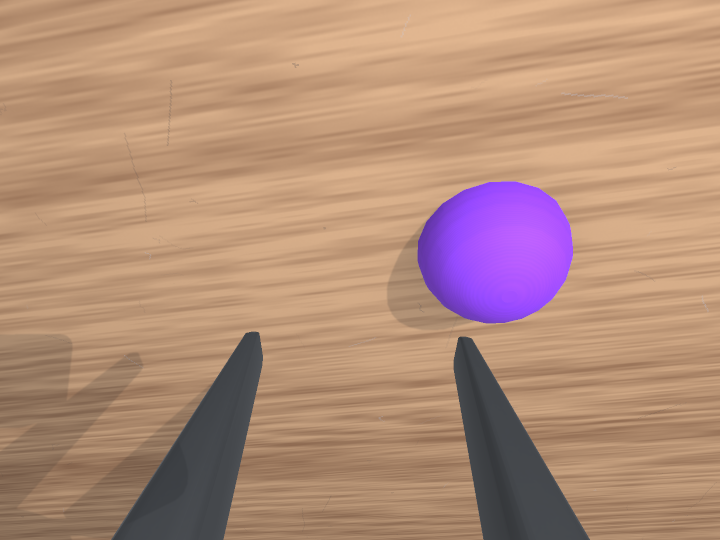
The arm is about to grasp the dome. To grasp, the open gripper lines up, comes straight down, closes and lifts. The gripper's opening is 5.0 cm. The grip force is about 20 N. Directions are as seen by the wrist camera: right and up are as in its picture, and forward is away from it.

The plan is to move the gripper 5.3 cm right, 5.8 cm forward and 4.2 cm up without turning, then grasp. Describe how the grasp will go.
A finger hits the dome on the way in.
